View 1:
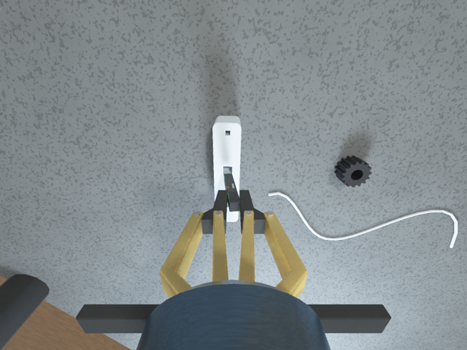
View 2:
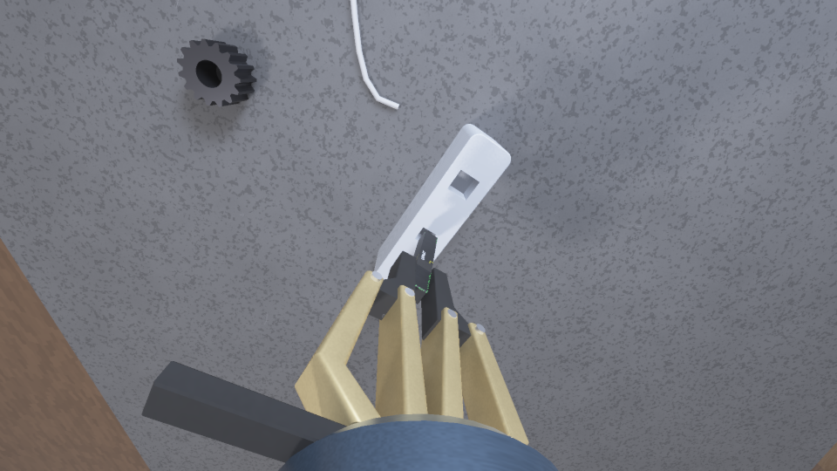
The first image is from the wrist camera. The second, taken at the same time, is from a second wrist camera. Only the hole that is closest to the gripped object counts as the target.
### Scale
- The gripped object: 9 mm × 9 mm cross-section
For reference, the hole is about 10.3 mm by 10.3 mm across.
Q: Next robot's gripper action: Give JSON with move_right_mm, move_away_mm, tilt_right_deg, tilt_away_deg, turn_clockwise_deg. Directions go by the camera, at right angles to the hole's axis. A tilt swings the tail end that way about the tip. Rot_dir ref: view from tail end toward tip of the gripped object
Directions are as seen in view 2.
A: {"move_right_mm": -1.5, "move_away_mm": 3.1, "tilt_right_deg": 8, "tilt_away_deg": 1, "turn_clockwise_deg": 1}
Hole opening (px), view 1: (227, 170)
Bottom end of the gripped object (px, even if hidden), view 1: (227, 177)
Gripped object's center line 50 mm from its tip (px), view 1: (233, 200)
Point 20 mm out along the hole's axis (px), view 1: (227, 178)
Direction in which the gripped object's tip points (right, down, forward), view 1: [-0.12, -0.39, 0.91]
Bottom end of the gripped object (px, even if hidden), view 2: (427, 238)
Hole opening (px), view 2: (425, 236)
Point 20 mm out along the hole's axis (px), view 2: (426, 251)
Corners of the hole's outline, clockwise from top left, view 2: (423, 227), (436, 234), (427, 246), (414, 238)
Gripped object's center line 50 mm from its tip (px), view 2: (417, 282)
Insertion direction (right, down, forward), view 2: [0.00, -0.45, 0.90]
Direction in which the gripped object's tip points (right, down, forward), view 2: [0.13, -0.43, 0.89]
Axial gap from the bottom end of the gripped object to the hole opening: 9.3 mm
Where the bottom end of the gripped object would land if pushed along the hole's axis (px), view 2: (427, 232)
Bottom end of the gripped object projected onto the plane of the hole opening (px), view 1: (228, 173)
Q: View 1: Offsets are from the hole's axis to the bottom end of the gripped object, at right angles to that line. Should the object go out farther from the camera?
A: No
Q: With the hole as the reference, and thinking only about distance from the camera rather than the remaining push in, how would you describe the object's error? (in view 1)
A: Further from the camera than the target
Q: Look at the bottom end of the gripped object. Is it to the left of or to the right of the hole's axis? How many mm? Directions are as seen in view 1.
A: Right, 0.8 mm
